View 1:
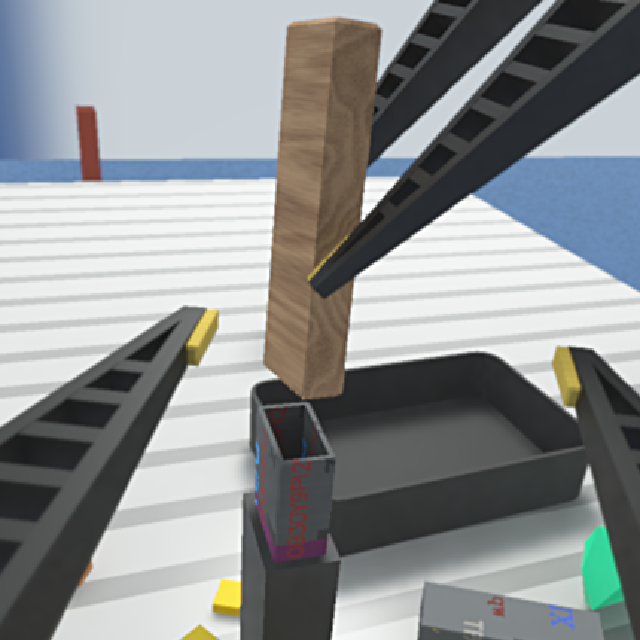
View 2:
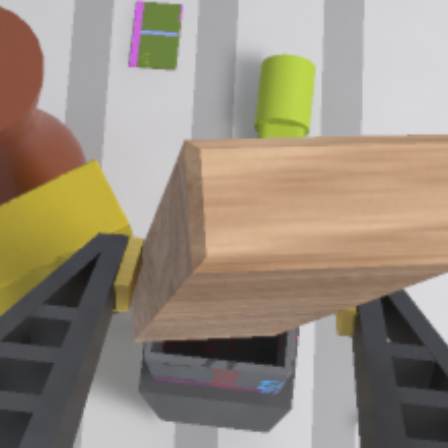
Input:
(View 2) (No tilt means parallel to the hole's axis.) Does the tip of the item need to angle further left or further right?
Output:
Further right
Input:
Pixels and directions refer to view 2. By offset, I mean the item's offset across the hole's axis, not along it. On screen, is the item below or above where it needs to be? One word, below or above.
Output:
above
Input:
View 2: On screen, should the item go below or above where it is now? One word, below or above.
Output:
below
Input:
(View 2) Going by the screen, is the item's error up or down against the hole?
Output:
The error is up on the screen.
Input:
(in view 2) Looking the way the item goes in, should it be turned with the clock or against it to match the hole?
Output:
With it
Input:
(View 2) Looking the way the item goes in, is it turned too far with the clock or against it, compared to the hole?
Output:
Against it
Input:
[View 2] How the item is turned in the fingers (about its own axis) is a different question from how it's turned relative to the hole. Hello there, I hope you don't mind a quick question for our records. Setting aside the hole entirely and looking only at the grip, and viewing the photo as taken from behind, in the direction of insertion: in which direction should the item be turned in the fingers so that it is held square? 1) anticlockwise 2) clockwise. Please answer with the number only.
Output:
2
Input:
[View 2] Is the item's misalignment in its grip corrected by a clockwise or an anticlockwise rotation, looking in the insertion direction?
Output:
Clockwise
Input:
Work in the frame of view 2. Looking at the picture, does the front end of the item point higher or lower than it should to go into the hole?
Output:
higher
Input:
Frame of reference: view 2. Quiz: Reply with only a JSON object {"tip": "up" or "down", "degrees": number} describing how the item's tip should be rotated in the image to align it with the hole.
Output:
{"tip": "down", "degrees": 5}
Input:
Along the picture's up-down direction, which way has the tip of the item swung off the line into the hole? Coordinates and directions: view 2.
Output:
Upward
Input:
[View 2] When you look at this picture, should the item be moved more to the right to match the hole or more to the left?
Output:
right
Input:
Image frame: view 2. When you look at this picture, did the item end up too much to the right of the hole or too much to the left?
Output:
left
